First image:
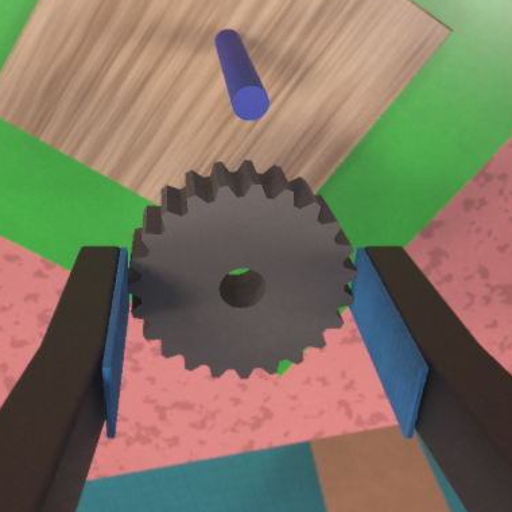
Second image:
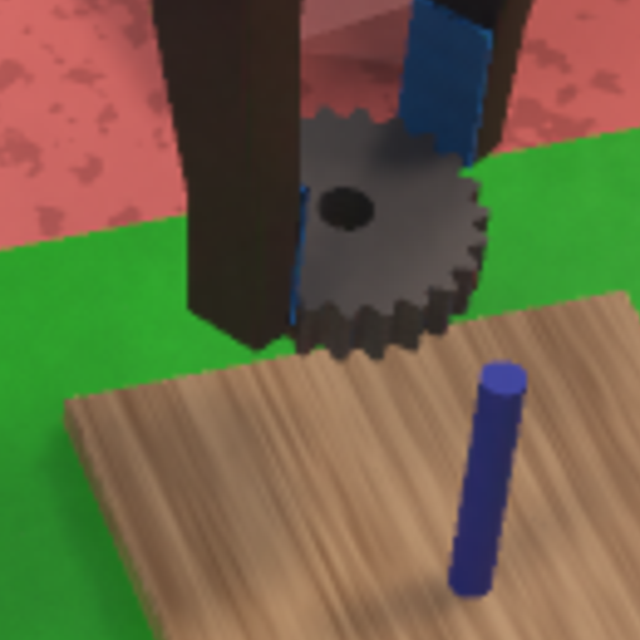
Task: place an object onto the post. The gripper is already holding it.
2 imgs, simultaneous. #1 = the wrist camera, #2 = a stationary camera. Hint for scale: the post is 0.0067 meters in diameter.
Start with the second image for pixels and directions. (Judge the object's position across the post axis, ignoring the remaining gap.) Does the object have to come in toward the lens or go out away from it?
in
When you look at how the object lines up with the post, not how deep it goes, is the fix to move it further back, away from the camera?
No
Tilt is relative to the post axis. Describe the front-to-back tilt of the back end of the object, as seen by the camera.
Leaning toward the camera
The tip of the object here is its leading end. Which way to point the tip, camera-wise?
Toward the camera.
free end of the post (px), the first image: [250, 103]
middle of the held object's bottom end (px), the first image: [235, 256]
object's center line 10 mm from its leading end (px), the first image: [242, 287]
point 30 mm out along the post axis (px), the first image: [281, 185]
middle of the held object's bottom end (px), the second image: [337, 254]
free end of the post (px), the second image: [504, 378]
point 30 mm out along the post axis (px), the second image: [528, 232]
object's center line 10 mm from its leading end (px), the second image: [345, 210]
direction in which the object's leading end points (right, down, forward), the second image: [0.04, 0.67, 0.74]
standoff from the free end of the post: 0.0024 m
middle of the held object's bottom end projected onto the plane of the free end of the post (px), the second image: [335, 266]
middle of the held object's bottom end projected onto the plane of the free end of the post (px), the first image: [234, 248]
